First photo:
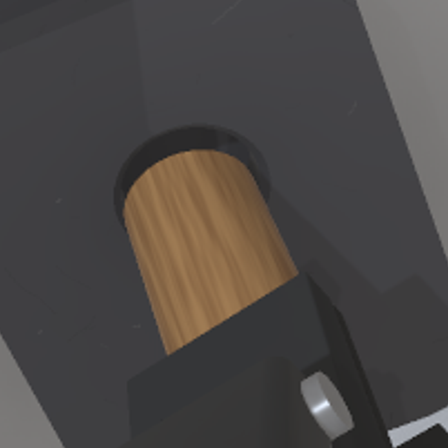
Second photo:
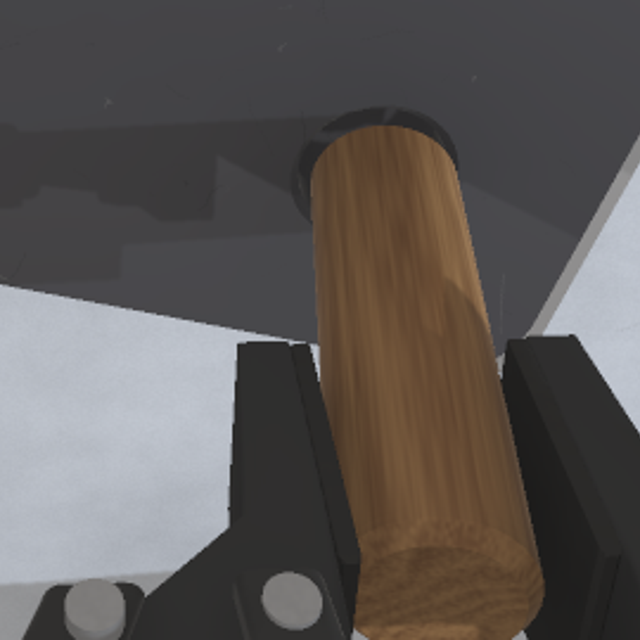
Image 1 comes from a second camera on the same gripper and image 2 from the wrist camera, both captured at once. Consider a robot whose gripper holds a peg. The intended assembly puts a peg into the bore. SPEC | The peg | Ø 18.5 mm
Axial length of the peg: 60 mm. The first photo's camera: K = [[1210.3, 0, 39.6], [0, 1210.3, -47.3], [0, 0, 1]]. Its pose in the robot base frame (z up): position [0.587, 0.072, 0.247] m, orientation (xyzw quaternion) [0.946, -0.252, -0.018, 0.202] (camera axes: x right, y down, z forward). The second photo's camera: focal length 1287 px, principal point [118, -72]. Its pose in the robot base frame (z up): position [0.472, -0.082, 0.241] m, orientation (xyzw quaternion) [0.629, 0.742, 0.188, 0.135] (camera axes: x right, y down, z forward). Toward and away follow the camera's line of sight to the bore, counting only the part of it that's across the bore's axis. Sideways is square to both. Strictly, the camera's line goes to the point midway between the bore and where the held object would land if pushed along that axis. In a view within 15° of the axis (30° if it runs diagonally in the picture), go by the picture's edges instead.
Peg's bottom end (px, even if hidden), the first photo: [187, 196]
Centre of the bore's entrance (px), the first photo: [192, 192]
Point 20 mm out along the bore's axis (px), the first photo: [222, 285]
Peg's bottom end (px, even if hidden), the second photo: [382, 177]
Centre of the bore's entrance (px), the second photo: [374, 175]
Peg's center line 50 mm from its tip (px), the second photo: [425, 505]
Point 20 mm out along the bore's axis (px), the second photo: [411, 282]
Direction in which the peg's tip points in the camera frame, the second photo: [0.10, -0.45, 0.89]
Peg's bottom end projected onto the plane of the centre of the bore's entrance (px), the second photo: [380, 171]
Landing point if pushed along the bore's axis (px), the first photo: [185, 191]

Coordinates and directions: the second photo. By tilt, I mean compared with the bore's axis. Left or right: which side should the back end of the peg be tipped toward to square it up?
Right

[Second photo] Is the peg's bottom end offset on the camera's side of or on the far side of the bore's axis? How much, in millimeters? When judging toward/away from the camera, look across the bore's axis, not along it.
Camera's side, 0.3 mm

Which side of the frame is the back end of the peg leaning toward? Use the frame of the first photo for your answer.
Right
